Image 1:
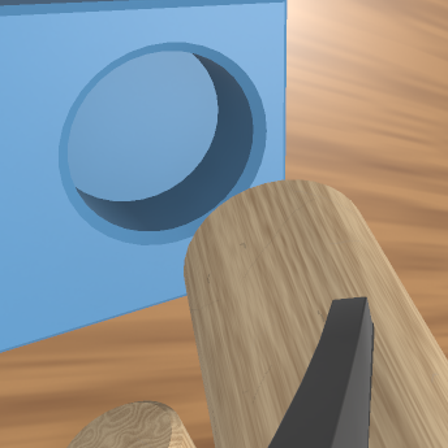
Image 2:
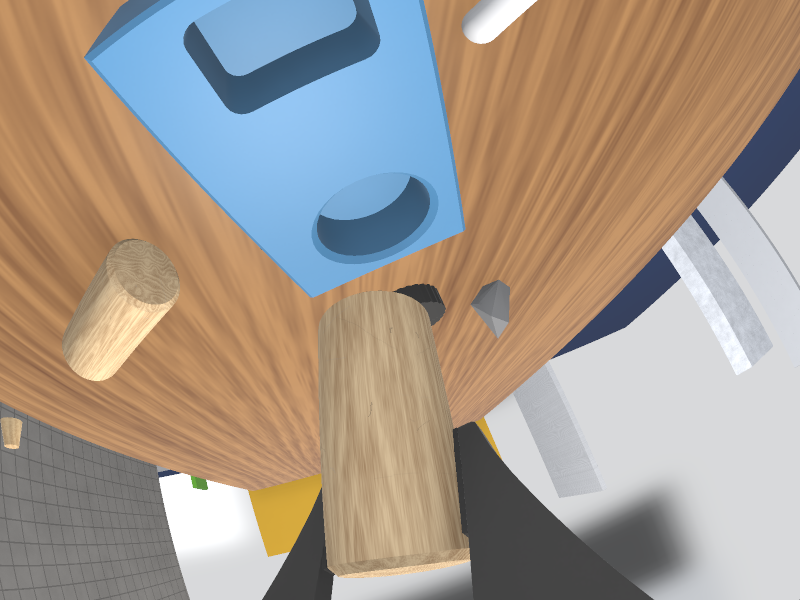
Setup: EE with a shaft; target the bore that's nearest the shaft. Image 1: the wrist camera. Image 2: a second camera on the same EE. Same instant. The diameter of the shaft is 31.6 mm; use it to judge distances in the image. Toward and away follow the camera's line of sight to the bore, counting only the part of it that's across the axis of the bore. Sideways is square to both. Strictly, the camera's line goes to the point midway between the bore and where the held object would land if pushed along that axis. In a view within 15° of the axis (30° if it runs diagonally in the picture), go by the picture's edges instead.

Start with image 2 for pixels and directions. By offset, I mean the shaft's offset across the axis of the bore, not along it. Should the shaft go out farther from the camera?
No
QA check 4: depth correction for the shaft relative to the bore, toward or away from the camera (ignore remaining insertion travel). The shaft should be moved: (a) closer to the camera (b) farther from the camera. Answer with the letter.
a
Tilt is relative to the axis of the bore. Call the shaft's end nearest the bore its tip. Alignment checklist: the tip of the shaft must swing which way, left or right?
left
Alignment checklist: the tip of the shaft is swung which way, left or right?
right
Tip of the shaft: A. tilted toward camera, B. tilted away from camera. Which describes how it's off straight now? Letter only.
B
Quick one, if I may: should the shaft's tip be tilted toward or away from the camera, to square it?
Toward
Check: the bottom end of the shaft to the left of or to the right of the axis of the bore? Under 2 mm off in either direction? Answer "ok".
Left
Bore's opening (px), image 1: (172, 146)
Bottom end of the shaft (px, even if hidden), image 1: (277, 252)
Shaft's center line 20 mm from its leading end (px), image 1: (306, 331)
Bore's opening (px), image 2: (376, 223)
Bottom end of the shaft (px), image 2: (373, 324)
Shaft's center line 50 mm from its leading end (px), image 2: (395, 499)
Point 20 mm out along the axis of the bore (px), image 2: (399, 276)
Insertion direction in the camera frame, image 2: [-0.34, -0.83, 0.44]
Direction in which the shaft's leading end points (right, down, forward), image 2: [-0.13, -0.74, 0.66]
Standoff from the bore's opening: 26.9 mm
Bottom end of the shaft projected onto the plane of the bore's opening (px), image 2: (347, 251)
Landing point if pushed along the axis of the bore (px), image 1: (210, 198)
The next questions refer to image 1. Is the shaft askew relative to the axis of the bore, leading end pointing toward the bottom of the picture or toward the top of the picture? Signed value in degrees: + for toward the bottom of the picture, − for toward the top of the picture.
-18
